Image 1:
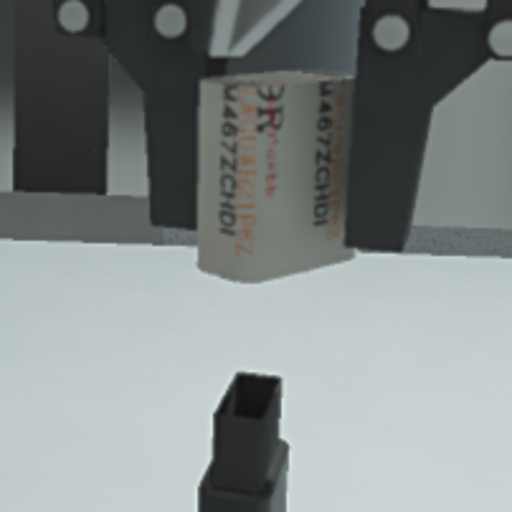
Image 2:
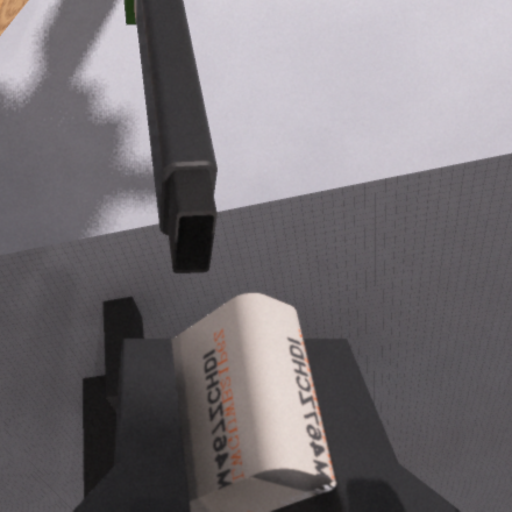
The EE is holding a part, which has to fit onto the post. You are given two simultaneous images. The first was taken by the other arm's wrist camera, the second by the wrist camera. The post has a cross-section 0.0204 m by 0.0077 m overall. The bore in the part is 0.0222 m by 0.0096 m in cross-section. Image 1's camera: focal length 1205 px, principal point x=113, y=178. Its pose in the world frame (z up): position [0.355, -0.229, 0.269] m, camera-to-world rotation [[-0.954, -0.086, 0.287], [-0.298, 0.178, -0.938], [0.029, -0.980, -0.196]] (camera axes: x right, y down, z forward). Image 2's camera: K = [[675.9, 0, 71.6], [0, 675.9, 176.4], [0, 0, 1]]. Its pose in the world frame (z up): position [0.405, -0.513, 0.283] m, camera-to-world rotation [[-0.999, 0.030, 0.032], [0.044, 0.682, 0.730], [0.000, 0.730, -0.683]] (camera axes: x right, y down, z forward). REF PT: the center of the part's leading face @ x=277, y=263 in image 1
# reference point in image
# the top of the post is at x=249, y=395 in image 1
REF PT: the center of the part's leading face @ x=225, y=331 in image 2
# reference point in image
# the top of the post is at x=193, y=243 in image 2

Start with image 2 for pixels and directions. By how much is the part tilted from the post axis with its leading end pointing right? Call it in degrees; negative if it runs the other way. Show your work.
Leading end at x=225, y=331
20 mm back along its center line: x=242, y=444
If it were straight, that would be at x=245, y=443
The difference has a component of 3.4 px left
At about 6.45 px/mm, that's 3.4 / 6.45 = 0.5 mm
Its back end leans asin(0.5 / 20) = 1° that way, so its leading end points right
Final answer: 1
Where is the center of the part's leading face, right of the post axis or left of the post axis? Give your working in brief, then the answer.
Leading end at x=225, y=331, post at x=193, y=243
Gap along the axis ≈ 21.0 mm
Pushed straight on, it lands at x=209, y=237
Its miss has a component of 16.2 px right
Scale that way ≈ 5.07 px/mm
Offset = 16.2 / 5.07 = 3.2 mm
Final answer: right
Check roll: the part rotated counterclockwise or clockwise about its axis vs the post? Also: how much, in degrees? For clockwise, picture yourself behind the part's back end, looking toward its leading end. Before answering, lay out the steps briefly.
Across its leading end, its midline runs from x=197, y=320 to x=253, y=341
Matched to the post, that would run from x=189, y=331 to x=262, y=330
So it's rolled about 35° clockwise
Final answer: 35° clockwise
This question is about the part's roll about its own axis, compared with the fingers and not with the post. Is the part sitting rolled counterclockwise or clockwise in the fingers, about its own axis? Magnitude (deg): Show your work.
Across its leading end, its midline runs from x=197, y=320 to x=253, y=341
Square in the fingers, that would run from x=189, y=330 to x=262, y=332
So it's rolled about 31° clockwise
Final answer: 31° clockwise
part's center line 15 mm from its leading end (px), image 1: x=280, y=166
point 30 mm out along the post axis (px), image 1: x=259, y=205
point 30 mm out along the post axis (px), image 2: x=215, y=383
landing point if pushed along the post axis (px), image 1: x=270, y=394
